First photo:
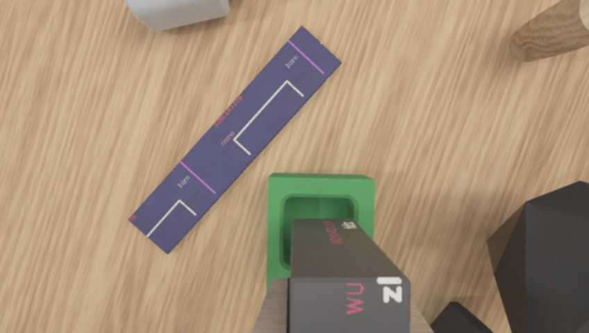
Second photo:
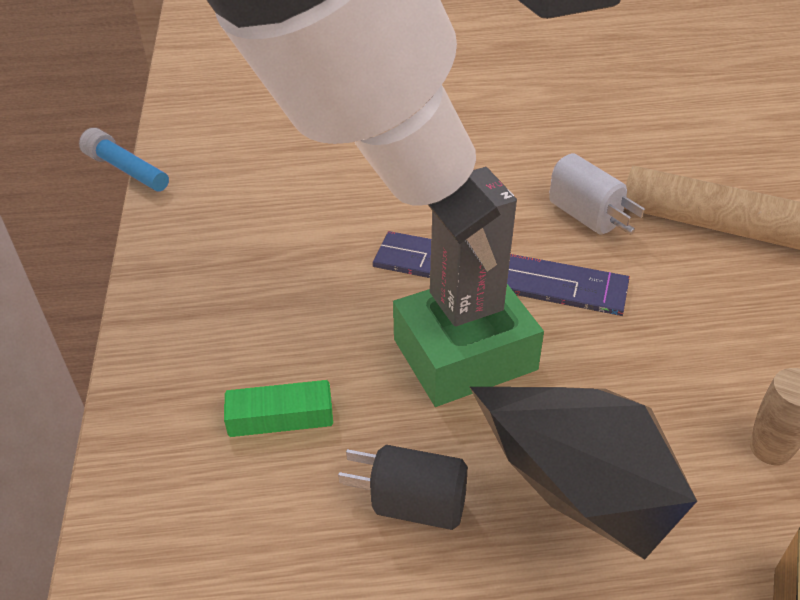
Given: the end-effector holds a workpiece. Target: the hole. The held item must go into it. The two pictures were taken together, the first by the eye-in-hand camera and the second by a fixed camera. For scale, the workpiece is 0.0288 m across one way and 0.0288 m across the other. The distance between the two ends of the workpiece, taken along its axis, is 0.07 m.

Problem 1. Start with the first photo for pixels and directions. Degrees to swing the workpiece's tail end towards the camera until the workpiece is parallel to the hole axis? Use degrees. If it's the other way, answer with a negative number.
-1
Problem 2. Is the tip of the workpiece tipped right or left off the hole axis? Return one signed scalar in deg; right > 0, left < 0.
0
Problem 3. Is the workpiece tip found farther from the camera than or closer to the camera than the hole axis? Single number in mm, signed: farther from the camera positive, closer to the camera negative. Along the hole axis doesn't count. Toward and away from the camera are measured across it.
4.6
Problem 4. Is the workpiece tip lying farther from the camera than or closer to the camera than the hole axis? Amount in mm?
farther, 4.6 mm
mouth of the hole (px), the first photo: (318, 233)
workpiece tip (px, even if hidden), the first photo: (323, 249)
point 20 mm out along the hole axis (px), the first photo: (322, 245)
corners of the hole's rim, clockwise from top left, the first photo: (283, 197), (355, 198), (353, 268), (282, 267)
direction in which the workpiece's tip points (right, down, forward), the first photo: [0.00, -0.04, 1.00]
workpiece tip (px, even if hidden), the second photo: (466, 301)
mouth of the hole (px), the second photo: (471, 312)
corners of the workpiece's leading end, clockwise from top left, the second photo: (430, 292), (476, 277), (502, 310), (455, 326)
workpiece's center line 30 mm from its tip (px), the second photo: (469, 256)
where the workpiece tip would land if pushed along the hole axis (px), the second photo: (465, 316)
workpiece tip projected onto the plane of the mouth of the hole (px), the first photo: (321, 241)
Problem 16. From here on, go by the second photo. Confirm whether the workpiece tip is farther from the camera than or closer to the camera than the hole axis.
closer
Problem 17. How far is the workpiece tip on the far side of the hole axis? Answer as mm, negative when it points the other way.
-3.3
